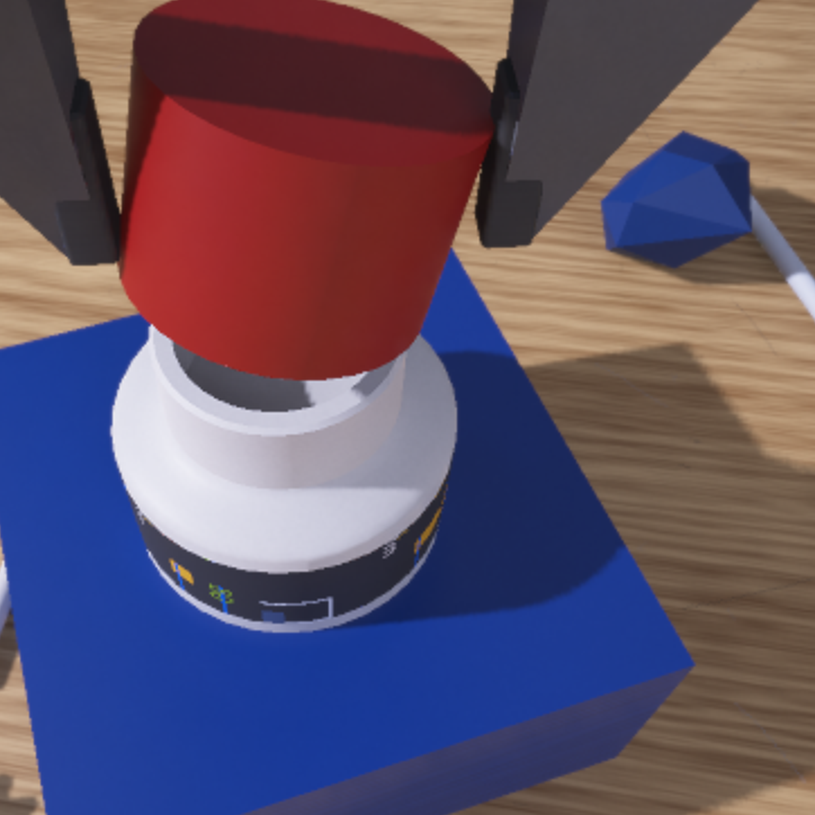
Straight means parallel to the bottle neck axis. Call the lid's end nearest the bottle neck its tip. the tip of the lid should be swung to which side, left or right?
right

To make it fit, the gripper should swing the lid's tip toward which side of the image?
Right

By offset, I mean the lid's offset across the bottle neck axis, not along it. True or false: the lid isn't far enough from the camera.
True

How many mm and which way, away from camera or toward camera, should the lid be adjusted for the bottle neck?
1.9 mm away from the camera.

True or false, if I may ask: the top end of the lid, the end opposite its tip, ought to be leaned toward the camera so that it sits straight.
True

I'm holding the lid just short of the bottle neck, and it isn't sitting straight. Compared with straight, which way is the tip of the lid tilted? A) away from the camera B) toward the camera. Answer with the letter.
B

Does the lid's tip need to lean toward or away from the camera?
It needs to lean away from the camera.
